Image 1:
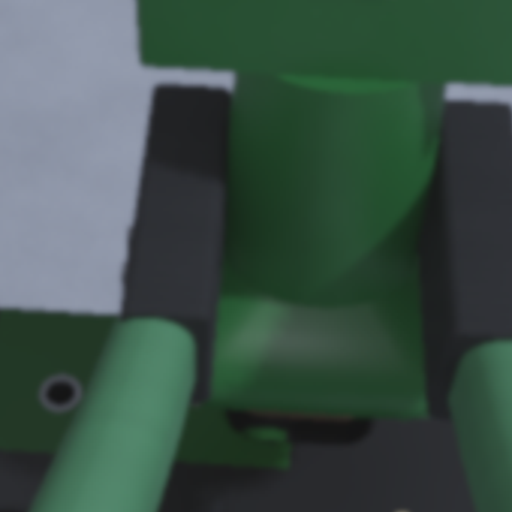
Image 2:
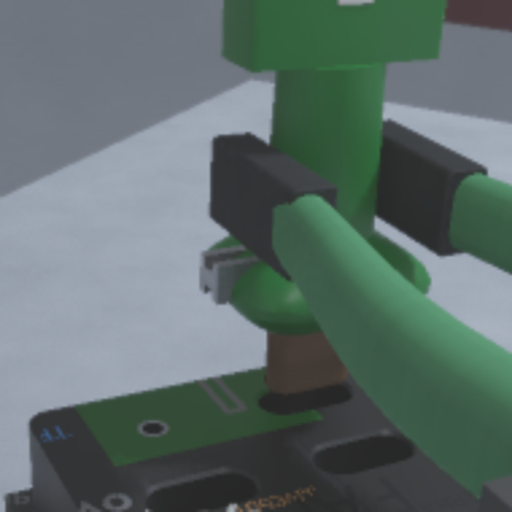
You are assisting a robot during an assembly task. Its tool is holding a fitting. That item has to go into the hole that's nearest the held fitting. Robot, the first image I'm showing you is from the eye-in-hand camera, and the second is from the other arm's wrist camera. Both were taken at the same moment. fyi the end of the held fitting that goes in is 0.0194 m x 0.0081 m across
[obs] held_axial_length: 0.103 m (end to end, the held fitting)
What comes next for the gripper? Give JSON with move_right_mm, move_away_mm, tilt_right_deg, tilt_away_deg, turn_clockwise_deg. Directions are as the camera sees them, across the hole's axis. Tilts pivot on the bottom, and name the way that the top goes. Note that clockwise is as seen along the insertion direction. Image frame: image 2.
{"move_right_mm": 0.0, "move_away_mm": 0.0, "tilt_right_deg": 0, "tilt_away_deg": 0, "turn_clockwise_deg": 0}
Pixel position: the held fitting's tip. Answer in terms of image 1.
(300, 395)
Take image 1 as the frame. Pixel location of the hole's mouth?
(298, 408)
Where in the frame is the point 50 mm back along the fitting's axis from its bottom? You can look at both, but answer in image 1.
(329, 159)
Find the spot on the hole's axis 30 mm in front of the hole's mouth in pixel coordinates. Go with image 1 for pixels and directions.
(314, 286)
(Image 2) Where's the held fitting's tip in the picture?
(306, 380)
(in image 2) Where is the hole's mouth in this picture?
(305, 395)
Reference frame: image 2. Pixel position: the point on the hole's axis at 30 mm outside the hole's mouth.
(315, 267)
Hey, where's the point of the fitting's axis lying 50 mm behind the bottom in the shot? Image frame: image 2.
(324, 153)
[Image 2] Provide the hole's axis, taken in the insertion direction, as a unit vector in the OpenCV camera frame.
[-0.06, 0.88, 0.47]
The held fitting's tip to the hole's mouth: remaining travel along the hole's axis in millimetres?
3.7 mm
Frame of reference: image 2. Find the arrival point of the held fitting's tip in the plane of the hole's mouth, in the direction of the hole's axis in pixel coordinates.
(305, 395)
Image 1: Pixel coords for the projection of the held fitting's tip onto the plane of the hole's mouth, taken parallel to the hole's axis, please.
(299, 408)
